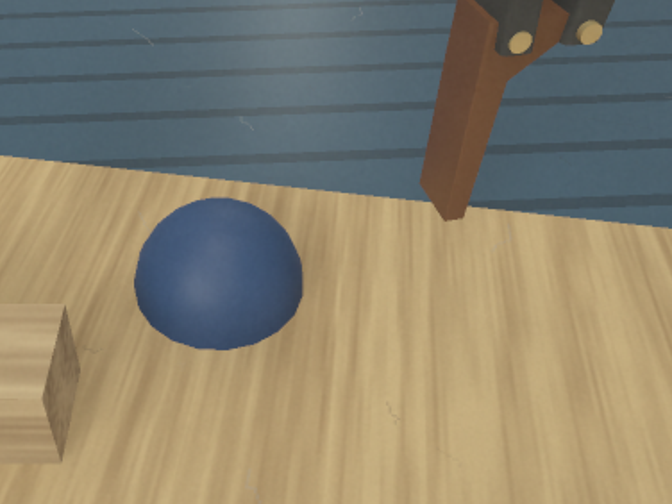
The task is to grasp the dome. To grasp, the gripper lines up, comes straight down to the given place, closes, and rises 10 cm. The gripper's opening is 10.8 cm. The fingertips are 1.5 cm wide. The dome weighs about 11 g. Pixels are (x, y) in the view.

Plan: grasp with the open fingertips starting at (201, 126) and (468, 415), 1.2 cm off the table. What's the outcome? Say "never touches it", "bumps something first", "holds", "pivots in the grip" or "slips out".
slips out
